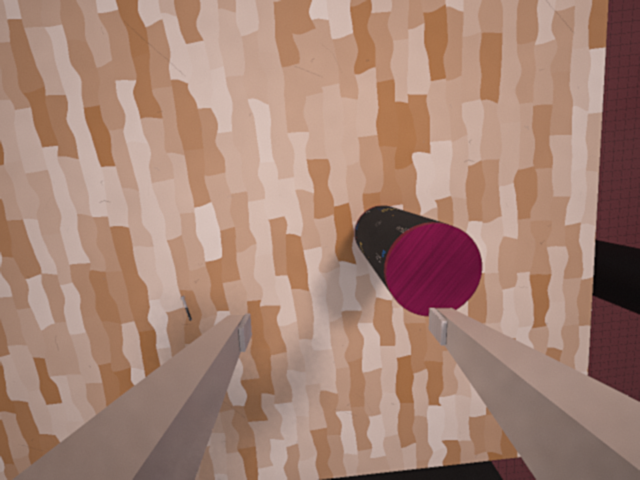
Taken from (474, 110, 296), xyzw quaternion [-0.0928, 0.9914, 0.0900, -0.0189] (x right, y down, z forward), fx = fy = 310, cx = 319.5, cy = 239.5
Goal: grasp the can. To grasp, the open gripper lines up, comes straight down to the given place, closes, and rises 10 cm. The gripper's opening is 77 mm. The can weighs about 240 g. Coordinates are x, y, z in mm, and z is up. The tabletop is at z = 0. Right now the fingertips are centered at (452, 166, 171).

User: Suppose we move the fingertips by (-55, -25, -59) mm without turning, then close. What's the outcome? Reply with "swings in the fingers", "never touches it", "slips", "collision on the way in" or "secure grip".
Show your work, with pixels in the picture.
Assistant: Open fingertips: (366, 258) and (490, 254)
Their height above the table: 111 mm
Way in: clear.
The fingers overlap it by 23 mm from their tips.
Width at the pads: 53 mm
Once gripped, the pads press on it head-on.
Weight: about 240 g
Center of mass: (400, 246), 3 mm horizontally from the middle of where it's gripped
The pads can hold that.
Answer: secure grip

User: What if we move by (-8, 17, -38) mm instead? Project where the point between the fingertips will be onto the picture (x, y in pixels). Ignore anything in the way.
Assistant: (342, 321)

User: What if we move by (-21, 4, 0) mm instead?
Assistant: (385, 338)

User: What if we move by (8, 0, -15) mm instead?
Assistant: (321, 304)

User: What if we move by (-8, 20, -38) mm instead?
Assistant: (341, 327)

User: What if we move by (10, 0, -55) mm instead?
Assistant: (316, 278)

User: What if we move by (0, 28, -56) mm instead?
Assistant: (323, 322)

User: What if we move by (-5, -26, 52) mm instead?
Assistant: (397, 321)

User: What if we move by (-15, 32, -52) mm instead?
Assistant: (346, 335)
